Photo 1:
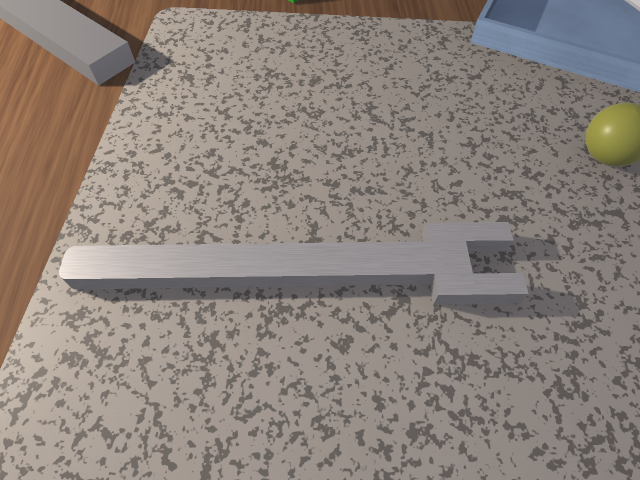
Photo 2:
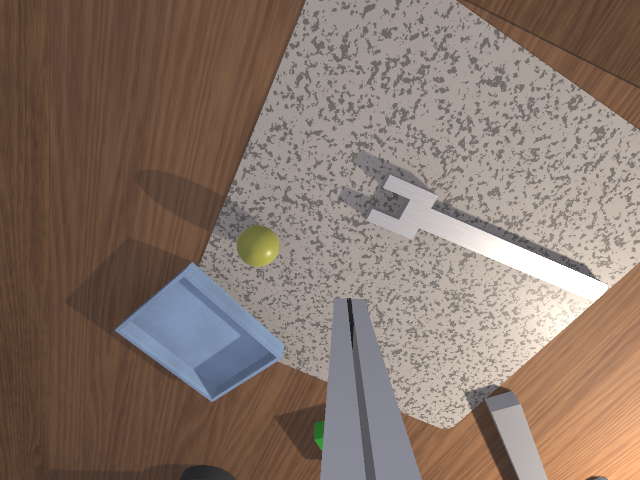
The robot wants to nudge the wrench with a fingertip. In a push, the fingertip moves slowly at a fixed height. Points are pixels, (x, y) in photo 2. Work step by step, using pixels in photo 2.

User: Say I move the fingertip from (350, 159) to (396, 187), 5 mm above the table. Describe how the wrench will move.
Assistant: Center of mass: (482, 241)
The line of the push goes through the center of mass.
That leaves almost no lever to turn it.
Answer: It slides along with almost no turn.
